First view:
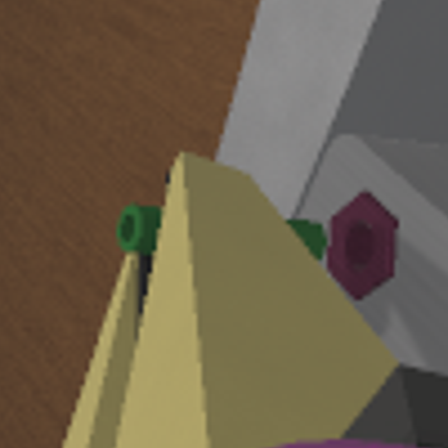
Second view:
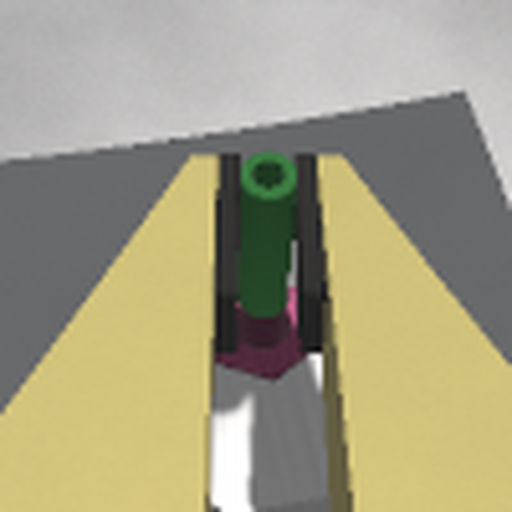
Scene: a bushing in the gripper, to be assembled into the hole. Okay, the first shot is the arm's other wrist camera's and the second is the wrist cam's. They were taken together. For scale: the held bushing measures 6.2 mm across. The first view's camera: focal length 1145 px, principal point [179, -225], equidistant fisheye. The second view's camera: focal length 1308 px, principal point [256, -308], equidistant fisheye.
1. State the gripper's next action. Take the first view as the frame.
It's lined up and straight, so guide it straight in.
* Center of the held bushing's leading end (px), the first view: [312, 243]
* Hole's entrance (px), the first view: [356, 245]
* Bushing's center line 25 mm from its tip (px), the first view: [151, 230]
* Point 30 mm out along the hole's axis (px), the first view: [170, 232]
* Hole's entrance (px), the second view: [262, 323]
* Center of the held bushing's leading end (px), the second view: [263, 296]
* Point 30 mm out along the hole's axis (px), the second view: [267, 203]
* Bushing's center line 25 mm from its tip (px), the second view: [268, 191]
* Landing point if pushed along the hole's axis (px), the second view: [262, 324]
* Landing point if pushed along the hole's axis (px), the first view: [356, 245]
